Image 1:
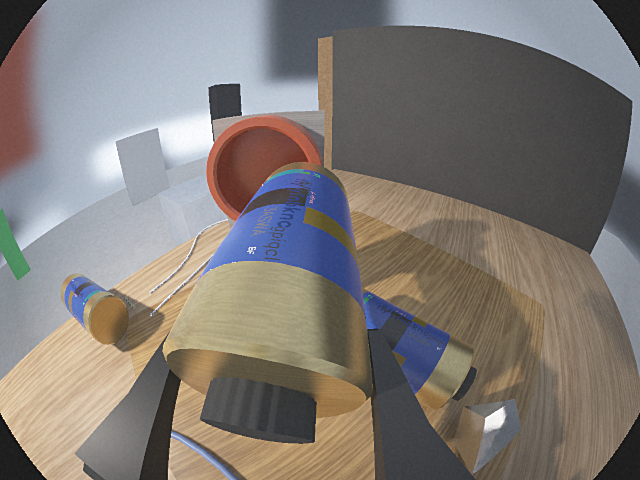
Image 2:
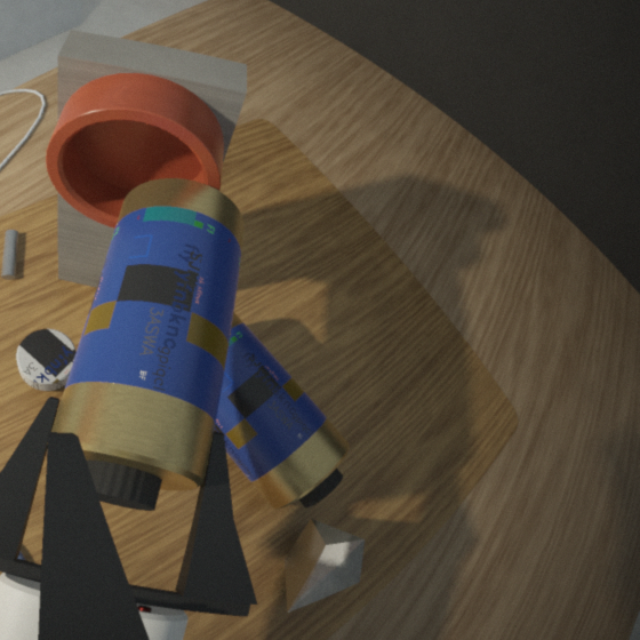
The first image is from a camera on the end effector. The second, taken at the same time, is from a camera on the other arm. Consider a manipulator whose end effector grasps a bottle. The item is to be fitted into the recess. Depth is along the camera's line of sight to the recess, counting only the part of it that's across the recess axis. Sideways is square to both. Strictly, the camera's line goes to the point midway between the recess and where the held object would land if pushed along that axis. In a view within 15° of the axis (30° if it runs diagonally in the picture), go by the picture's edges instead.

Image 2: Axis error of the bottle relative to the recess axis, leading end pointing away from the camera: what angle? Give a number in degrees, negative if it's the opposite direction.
0

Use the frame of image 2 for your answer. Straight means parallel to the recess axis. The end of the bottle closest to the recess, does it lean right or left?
It leans right.

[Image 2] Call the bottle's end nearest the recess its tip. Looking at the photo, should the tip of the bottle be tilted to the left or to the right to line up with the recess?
To the left.

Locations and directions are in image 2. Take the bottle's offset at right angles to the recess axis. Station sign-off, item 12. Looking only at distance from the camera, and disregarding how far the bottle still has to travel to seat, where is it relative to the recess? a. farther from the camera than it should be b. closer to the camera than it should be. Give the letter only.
a

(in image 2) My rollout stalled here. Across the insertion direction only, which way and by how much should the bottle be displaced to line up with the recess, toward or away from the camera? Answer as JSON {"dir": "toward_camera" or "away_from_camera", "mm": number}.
{"dir": "toward_camera", "mm": 20}
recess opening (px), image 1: (261, 178)
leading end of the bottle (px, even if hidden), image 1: (303, 204)
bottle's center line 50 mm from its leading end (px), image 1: (293, 244)
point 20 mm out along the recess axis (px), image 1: (253, 188)
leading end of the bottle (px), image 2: (182, 218)
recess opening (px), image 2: (131, 178)
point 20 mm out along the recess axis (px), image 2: (123, 210)
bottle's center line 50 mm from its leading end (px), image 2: (164, 304)
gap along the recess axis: 1 mm
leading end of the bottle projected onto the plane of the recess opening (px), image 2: (183, 216)
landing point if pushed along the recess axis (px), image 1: (303, 203)
